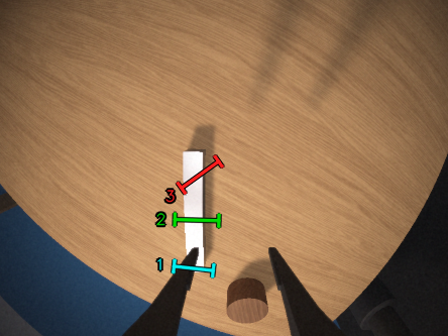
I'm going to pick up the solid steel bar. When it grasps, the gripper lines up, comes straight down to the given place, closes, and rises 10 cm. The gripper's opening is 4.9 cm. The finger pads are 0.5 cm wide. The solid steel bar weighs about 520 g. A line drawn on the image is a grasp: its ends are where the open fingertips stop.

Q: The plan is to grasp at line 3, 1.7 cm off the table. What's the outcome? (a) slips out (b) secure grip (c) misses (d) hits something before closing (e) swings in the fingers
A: e
